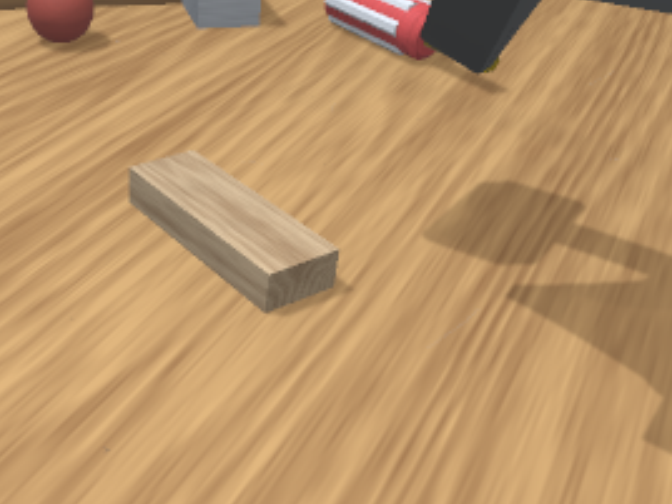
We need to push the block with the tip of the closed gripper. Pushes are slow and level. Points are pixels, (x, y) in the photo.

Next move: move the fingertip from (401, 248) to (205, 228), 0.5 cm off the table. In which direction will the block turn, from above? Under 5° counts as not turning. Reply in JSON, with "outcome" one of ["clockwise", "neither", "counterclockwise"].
{"outcome": "clockwise"}
